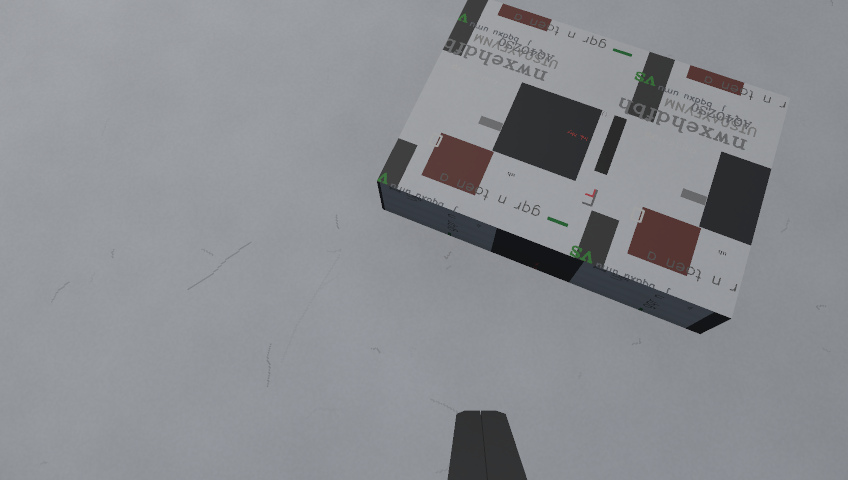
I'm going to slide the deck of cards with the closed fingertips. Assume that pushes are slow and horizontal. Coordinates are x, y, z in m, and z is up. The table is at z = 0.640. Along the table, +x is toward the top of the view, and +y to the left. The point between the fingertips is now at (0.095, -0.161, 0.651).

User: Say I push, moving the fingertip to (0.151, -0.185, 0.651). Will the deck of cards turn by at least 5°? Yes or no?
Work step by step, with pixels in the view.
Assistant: The push goes from (480, 419) to (568, 190).
In the view, it goes mostly up.
The center of mass is at (579, 155). Projected to the push's height, it's at (582, 150).
The push's line passes through the center of mass.
Pushing up, through the center of mass, slides it with almost no turn.
Answer: No
